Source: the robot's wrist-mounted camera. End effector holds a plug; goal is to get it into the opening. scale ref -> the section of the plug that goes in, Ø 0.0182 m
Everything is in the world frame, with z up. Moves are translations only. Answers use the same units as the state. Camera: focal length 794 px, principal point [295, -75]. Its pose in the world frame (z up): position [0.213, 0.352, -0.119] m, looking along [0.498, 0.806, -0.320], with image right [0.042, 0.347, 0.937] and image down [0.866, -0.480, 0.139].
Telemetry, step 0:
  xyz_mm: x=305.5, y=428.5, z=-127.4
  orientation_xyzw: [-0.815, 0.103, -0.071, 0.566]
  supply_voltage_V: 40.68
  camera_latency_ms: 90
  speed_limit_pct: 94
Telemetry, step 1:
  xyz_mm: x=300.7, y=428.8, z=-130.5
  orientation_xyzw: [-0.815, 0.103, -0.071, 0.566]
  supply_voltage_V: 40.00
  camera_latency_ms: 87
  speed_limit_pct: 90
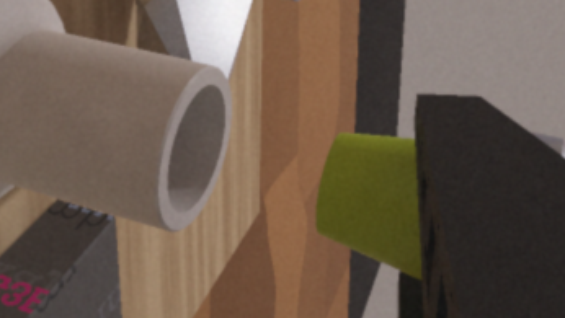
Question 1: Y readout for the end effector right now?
428.8 mm

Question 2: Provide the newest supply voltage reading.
40.00 V

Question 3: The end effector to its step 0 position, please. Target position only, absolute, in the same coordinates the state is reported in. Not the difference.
x=305.5, y=428.5, z=-127.4

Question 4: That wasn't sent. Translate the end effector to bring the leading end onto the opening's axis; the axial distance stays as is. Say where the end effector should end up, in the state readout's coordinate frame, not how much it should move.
x=300.8, y=429.1, z=-130.5
